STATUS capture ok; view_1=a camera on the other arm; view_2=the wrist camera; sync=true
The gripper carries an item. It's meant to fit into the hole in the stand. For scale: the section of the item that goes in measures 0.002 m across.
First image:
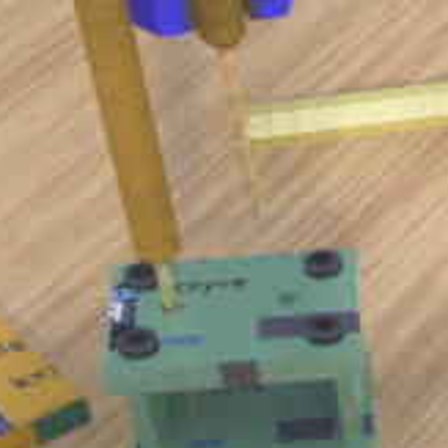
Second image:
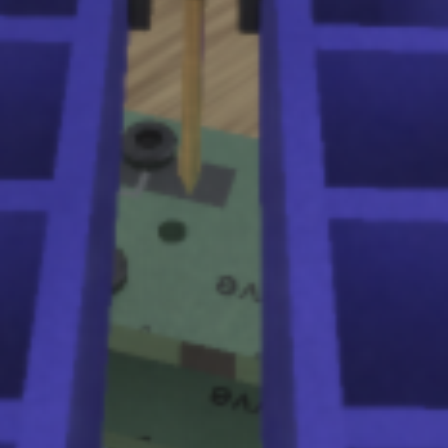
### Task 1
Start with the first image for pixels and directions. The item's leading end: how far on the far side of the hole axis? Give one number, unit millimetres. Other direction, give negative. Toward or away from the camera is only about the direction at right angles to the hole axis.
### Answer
4.3

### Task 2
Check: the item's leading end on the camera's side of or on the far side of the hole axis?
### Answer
far side

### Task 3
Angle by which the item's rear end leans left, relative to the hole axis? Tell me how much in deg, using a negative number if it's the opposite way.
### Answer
0
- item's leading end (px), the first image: [257, 221]
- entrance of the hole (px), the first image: [286, 298]
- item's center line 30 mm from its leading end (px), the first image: [223, 40]
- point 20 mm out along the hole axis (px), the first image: [267, 188]
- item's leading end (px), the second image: [189, 193]
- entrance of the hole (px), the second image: [172, 231]
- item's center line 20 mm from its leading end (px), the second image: [193, 57]
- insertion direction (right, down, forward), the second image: [-0.04, 0.78, 0.62]
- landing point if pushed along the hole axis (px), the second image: [187, 265]
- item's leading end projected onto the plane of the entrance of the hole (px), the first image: [269, 285]
